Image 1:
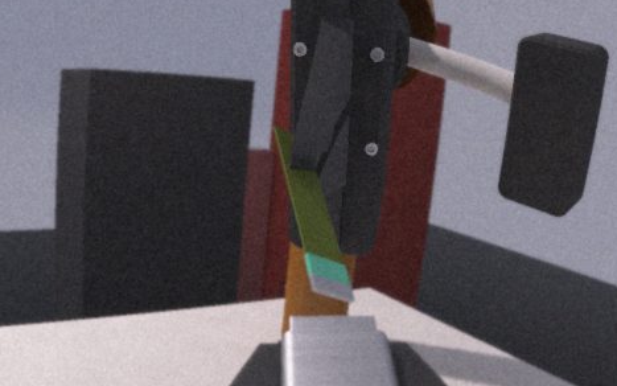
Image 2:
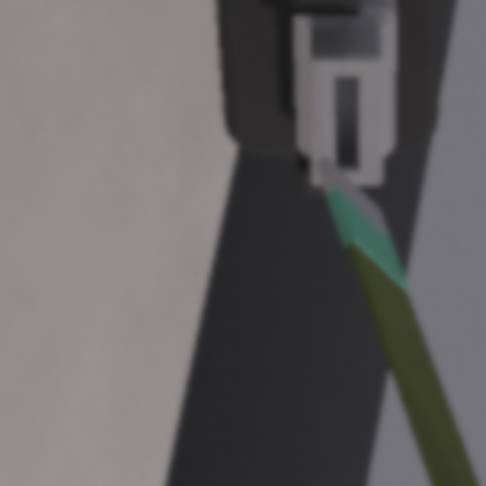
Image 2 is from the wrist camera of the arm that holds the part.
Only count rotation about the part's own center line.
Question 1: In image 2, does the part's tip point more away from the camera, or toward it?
Away
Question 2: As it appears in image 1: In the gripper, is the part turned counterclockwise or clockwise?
Clockwise
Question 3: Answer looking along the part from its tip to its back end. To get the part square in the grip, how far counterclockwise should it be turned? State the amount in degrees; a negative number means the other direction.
30
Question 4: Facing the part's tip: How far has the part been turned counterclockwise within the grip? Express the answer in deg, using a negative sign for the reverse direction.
-30
